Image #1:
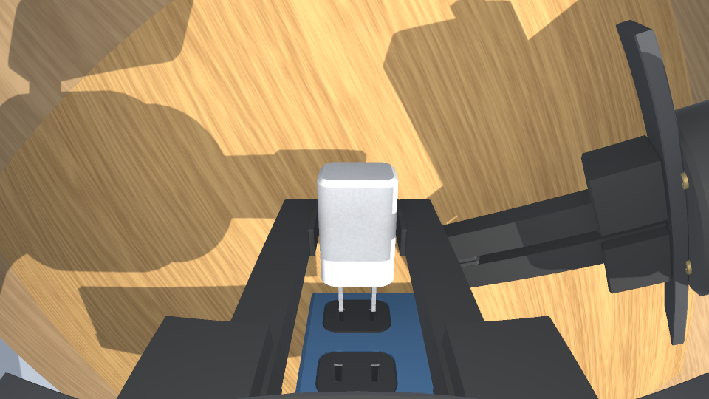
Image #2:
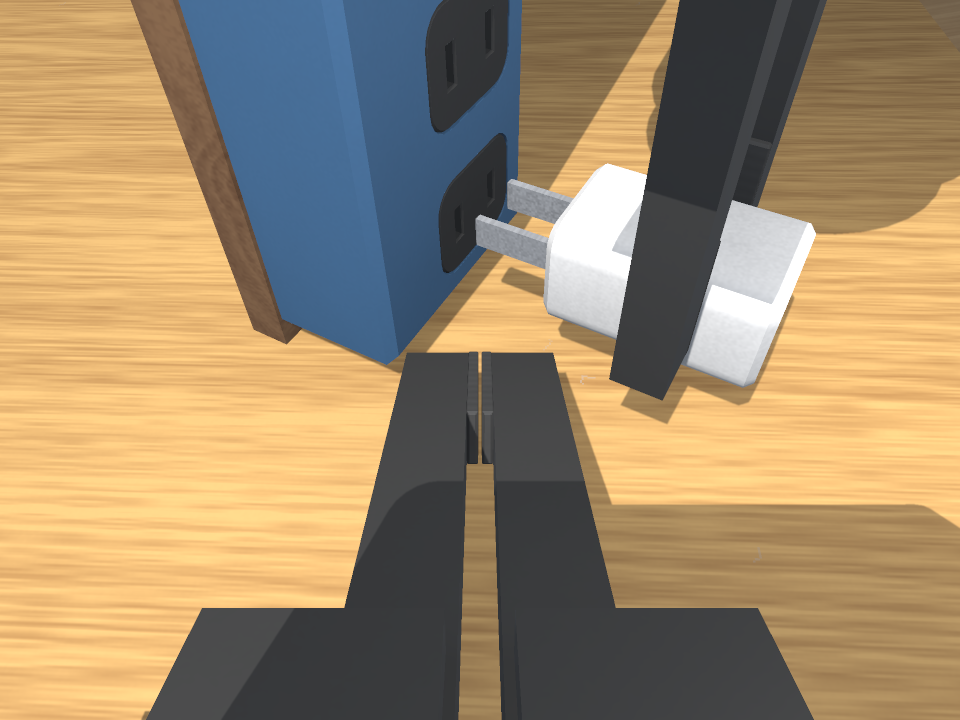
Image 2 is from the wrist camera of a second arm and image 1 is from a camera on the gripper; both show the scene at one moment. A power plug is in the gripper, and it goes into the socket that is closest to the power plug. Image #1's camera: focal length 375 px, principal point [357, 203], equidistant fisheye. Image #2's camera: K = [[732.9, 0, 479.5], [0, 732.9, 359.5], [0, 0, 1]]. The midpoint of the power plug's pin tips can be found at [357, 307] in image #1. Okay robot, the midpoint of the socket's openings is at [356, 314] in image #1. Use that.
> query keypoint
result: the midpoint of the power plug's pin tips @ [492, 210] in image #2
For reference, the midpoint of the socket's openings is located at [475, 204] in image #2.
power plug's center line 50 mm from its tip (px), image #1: [357, 189]
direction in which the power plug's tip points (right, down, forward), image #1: [0.00, 0.92, 0.39]
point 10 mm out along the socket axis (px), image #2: [520, 219]
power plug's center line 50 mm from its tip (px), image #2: [746, 296]
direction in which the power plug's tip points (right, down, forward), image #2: [-0.87, -0.36, 0.33]
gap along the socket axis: 4 mm
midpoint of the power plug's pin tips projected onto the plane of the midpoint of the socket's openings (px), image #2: [475, 205]
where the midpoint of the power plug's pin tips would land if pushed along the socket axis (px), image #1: [357, 314]
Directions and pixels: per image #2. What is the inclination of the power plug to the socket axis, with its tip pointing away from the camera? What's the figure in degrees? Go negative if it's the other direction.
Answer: 0
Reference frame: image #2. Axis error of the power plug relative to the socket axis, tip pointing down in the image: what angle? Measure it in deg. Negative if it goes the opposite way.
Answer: 0
